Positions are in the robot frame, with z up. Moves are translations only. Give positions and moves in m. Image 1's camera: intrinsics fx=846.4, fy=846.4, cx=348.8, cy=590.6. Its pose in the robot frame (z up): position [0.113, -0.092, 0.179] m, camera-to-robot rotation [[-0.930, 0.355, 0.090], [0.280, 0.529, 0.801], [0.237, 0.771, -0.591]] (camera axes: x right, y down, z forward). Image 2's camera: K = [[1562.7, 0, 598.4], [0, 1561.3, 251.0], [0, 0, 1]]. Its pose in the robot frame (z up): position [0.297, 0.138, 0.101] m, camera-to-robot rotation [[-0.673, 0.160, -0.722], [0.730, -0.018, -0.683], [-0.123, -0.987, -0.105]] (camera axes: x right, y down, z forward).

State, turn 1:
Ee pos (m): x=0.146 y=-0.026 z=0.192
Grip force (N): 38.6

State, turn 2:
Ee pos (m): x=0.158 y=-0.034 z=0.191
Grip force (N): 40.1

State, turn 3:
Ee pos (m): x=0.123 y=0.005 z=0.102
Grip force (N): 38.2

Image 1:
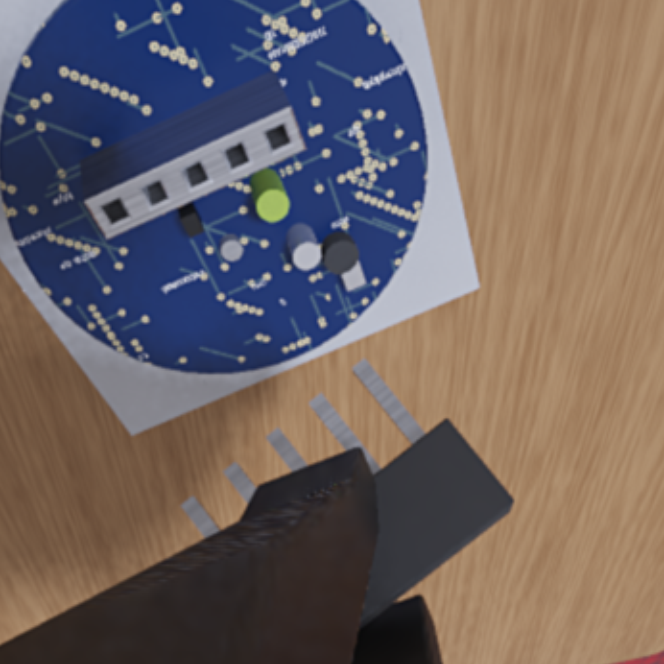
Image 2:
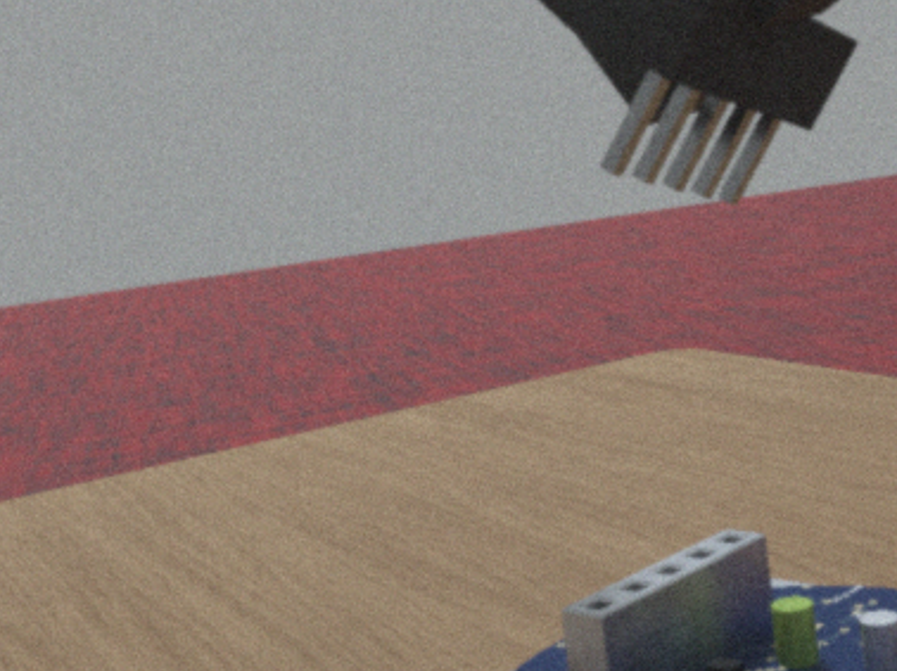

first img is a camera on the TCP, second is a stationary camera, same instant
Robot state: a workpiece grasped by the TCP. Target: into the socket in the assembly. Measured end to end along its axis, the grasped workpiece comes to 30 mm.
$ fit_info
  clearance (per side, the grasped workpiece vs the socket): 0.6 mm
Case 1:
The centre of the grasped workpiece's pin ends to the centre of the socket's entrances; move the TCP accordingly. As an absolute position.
x=0.122 y=-0.005 z=0.044

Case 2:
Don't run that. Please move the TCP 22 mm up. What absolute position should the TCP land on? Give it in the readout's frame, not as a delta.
x=0.123 y=0.005 z=0.124
